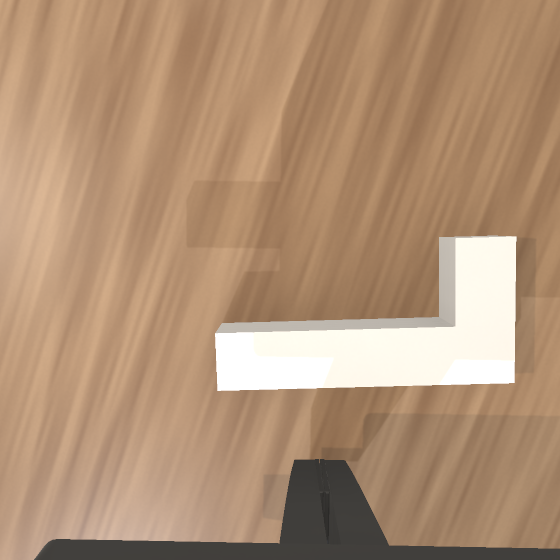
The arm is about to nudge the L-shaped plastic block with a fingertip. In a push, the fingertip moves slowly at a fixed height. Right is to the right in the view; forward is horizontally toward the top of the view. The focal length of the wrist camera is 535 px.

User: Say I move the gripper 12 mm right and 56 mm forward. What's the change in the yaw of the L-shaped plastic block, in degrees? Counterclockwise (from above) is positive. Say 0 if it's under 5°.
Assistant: -29

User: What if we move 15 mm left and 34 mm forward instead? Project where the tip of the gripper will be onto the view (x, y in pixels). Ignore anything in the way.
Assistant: (265, 364)

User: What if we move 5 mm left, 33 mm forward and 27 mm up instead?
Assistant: (302, 400)
